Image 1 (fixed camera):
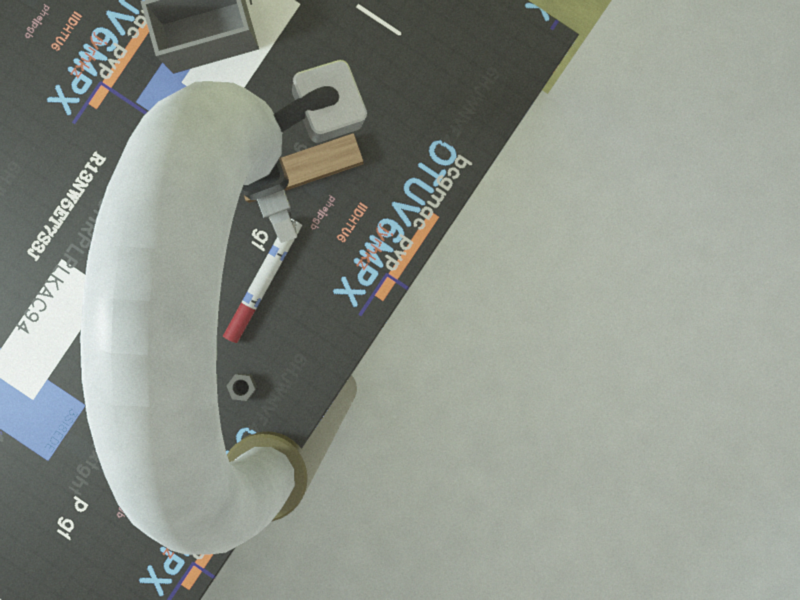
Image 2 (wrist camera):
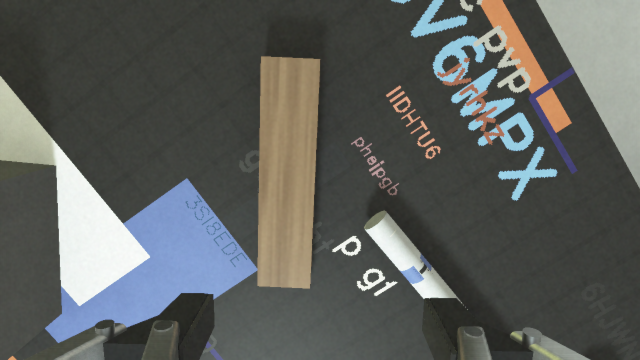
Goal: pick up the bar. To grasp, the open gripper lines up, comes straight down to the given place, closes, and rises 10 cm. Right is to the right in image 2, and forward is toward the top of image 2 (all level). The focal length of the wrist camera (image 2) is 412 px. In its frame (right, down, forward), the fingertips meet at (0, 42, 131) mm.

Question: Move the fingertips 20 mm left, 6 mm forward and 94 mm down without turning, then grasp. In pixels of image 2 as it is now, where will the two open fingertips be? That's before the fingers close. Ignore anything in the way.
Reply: (222, 209) and (344, 212)

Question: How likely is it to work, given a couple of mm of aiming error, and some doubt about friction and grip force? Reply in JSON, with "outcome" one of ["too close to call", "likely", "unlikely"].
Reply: {"outcome": "unlikely"}
